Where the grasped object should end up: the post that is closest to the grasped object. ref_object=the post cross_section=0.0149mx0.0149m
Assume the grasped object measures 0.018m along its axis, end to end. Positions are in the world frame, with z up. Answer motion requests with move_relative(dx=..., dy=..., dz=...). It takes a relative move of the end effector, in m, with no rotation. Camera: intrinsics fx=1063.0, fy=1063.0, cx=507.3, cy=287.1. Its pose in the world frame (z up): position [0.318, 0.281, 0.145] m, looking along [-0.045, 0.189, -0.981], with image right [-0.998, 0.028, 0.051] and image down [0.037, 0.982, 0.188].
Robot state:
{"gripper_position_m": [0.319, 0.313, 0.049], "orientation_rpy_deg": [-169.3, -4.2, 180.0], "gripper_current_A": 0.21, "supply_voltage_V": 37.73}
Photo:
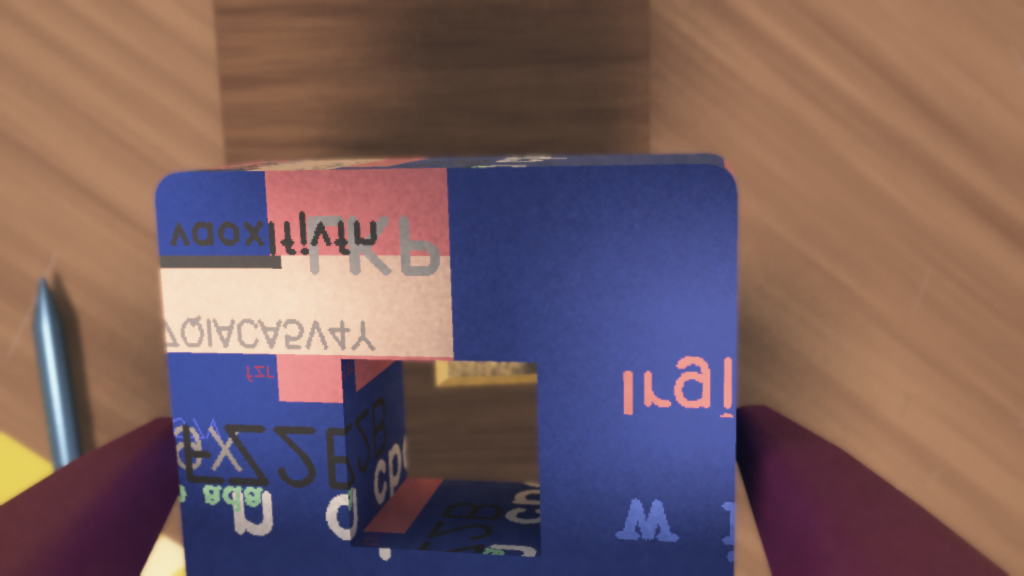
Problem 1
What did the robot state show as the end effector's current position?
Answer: [0.319, 0.313, 0.049]
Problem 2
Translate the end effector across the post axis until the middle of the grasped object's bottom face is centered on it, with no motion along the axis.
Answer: move_relative(dx=-0.002, dy=-0.002, dz=0.000)
